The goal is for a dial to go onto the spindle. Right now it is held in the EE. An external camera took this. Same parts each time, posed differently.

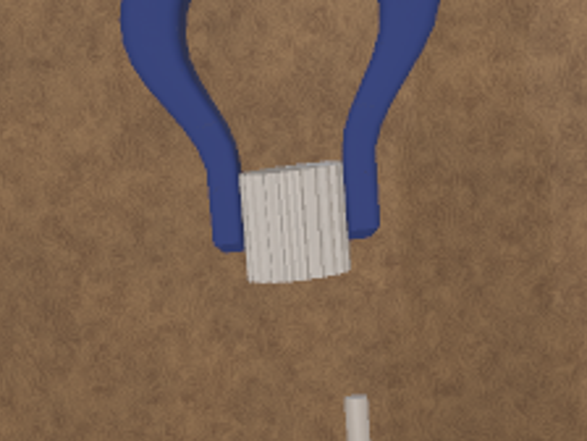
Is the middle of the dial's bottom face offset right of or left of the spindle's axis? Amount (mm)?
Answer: left, 10.3 mm

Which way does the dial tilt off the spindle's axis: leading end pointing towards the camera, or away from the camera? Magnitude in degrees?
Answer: 0°
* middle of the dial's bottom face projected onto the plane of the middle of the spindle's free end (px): [308, 397]

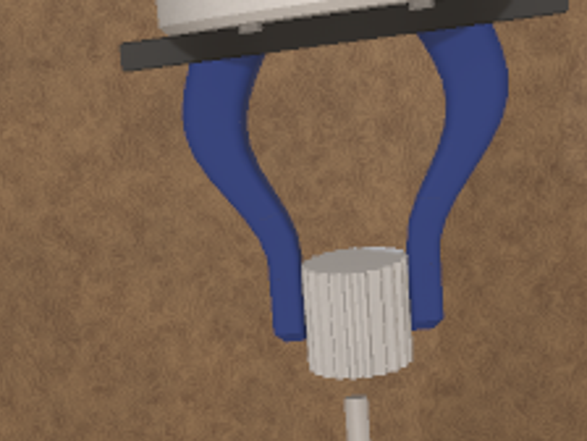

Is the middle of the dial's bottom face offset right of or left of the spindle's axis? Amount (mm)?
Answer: right, 1.6 mm

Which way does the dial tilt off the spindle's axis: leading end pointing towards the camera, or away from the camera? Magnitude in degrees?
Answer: away, 8°
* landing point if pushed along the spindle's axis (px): [363, 396]

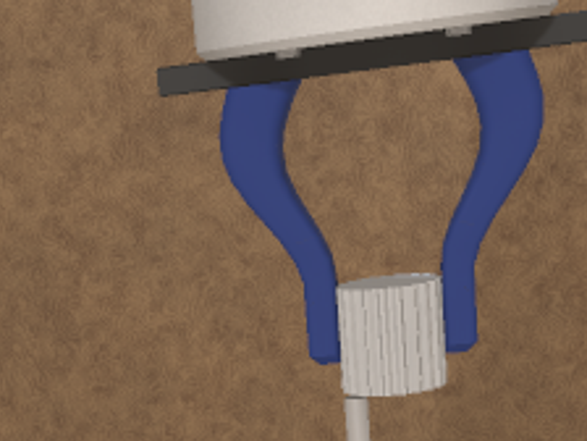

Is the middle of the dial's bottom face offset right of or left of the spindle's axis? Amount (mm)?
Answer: right, 8.6 mm

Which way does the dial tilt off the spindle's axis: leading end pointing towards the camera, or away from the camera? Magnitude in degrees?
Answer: 0°
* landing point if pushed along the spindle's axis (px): [395, 393]

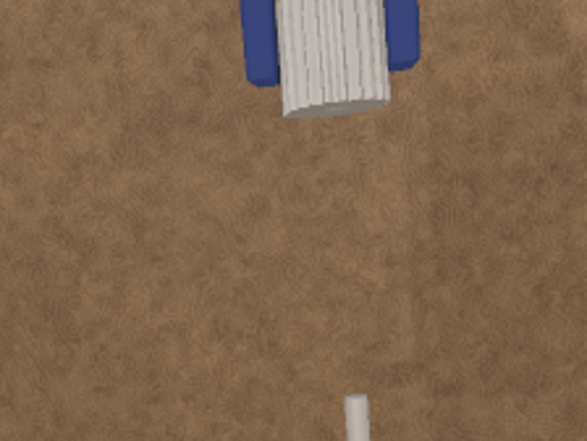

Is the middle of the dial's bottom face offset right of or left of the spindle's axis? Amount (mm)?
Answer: right, 0.3 mm

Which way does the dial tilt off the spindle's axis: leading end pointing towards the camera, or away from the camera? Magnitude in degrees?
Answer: towards, 9°
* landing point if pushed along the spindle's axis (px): [356, 394]

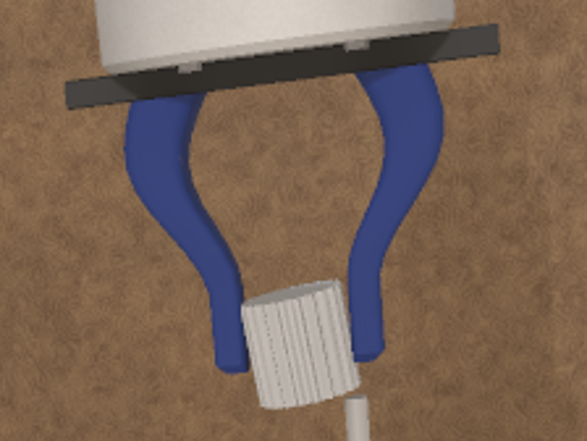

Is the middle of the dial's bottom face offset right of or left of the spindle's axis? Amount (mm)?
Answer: left, 9.9 mm

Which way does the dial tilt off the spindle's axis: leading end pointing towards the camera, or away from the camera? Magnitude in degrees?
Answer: 0°
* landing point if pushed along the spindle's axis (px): [310, 401]

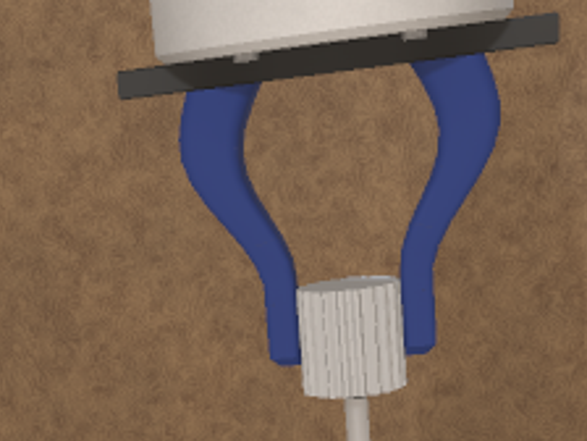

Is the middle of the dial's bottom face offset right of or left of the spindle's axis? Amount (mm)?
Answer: 0.0 mm

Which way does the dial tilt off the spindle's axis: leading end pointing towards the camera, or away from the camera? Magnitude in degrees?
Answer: 0°
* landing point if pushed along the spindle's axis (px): [355, 397]

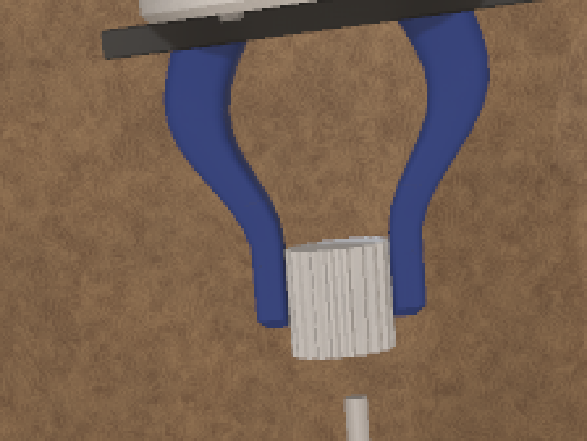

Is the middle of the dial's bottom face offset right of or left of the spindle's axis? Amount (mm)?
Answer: left, 1.9 mm

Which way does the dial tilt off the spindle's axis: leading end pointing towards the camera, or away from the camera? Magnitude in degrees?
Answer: 0°
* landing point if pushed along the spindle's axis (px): [347, 397]

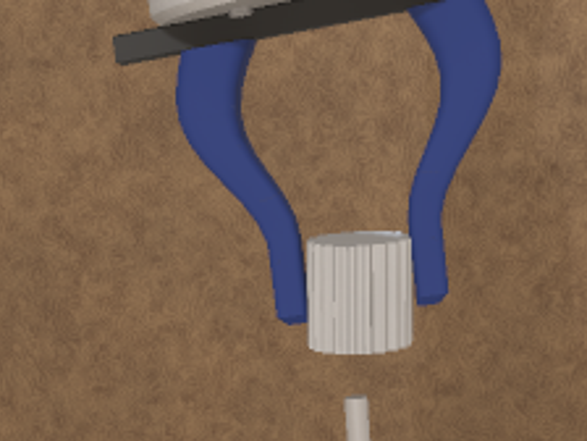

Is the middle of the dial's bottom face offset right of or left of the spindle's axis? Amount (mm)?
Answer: right, 1.7 mm

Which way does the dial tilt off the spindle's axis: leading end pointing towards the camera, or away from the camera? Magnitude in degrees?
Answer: away, 3°
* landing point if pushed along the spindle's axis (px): [363, 396]
